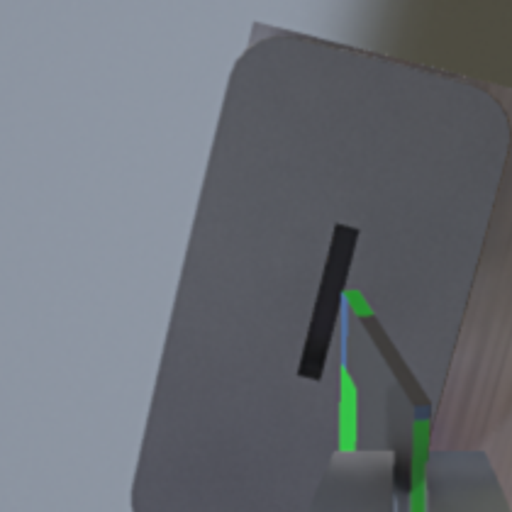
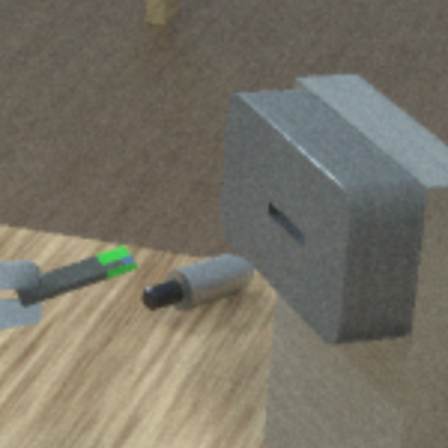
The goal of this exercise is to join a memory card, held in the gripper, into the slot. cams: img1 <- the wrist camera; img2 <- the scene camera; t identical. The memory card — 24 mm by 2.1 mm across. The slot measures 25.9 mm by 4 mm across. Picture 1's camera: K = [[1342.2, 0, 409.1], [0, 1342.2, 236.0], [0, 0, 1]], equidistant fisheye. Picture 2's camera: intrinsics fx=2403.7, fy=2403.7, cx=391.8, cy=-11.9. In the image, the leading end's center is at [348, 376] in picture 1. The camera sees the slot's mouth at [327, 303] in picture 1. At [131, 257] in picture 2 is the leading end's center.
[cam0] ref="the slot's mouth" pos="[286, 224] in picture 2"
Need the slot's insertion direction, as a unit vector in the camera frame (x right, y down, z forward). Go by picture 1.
[0.00, -0.13, 0.99]
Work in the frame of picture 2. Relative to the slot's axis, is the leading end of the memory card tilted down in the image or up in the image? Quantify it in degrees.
14° up
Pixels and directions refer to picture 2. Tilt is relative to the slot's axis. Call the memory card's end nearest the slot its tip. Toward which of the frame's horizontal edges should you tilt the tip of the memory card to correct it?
Toward the bottom edge
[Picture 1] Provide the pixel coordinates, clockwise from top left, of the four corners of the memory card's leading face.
[341, 290], [357, 289], [355, 457], [339, 459]
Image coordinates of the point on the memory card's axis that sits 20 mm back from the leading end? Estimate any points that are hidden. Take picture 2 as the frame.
[60, 280]
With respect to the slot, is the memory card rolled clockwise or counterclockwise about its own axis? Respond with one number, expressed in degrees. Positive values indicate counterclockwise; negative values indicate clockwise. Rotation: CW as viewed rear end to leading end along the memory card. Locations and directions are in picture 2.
15
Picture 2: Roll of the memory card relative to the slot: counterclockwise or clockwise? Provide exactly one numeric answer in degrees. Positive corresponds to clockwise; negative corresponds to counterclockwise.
-15
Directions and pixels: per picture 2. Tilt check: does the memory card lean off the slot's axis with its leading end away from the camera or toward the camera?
toward
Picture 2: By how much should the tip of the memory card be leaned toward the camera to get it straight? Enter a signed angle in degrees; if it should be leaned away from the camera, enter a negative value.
-15°
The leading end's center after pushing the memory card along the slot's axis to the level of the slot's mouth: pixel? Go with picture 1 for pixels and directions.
[360, 310]
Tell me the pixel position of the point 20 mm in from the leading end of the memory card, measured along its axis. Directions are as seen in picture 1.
[389, 450]
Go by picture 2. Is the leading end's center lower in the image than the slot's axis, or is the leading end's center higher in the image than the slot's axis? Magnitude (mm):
5.1 mm lower
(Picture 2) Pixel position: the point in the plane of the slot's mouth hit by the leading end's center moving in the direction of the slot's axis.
[284, 242]
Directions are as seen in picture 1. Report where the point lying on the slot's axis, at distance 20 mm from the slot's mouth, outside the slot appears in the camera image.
[319, 327]
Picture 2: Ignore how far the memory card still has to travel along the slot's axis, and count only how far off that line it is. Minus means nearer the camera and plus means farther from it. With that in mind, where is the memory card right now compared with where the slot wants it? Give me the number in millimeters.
+2.0 mm
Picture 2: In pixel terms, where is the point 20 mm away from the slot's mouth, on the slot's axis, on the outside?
[219, 230]
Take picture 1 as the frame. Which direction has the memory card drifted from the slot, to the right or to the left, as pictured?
It has drifted to the right.
